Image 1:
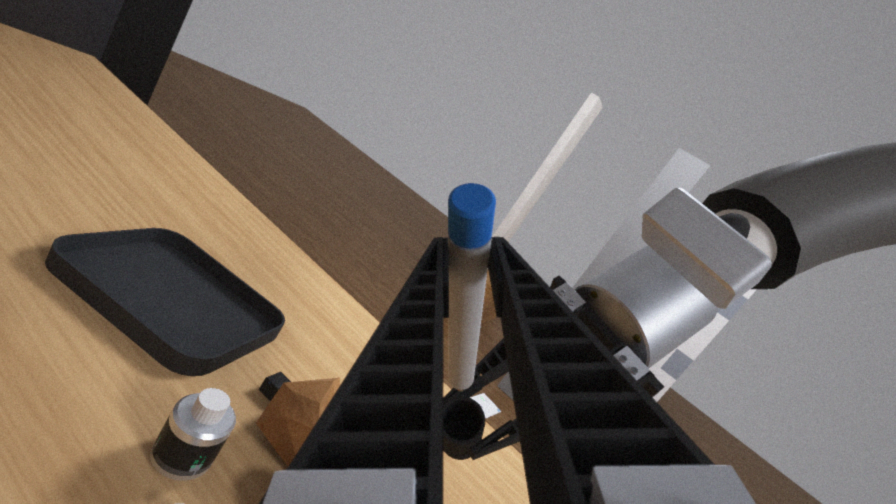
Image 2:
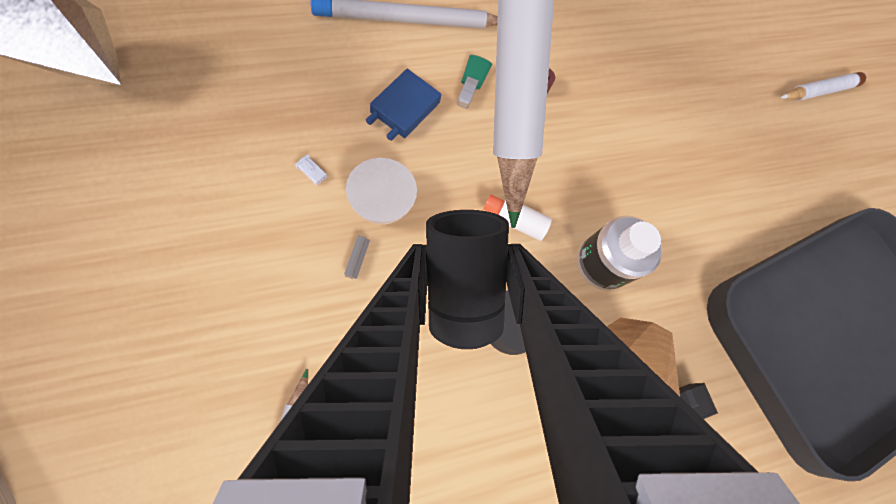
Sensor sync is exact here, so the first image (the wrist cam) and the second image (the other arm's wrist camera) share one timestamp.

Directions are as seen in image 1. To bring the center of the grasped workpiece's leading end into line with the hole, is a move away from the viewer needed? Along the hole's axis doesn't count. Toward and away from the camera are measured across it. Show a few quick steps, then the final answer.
Image 1: leading end at (460, 391), hole at (461, 419)
Image 2: leading end at (513, 227), hole at (467, 222)
Let g be the gap along the axis, d the offset away from image 1's camera, and s the offset to the right in image 1
s ≈ -1.9 mm
In image 1 it looks 13.8 mm out along the axis: 0.27 g + 0.96 d + 0.01 s = 13.8
In image 2 it looks -1.1 mm out along the axis: 0.94 g - 0.2 d - 0.28 s = -1.1
Solving: g = 1.3 mm, d = 14.0 mm
=> No
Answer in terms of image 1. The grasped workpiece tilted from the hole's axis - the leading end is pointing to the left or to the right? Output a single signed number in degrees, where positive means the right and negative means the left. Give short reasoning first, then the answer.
Leading end at (460, 391)
50 mm back along its center line: (462, 351)
If it were straight, that would be at (462, 351)
The difference has a component of 0.0 px to the right
At about 2.33 px/mm, that's 0.0 / 2.33 = 0.0 mm
Its rear end leans asin(0.0 / 50) = 0° that way
=> 0
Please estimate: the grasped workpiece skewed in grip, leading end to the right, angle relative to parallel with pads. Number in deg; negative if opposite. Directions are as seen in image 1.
0
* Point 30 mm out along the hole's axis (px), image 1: (463, 400)
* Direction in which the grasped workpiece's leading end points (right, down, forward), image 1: [0.00, 0.58, 0.81]
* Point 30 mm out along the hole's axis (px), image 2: (468, 114)
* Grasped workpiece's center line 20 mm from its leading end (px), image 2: (517, 153)
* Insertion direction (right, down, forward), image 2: [0.01, 0.91, 0.41]
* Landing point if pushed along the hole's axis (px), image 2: (513, 231)
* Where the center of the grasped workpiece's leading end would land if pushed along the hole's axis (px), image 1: (460, 391)
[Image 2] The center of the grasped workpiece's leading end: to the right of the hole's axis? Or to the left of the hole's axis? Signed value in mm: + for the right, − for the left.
12.9
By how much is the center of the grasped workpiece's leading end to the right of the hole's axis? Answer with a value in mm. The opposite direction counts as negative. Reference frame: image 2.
12.9
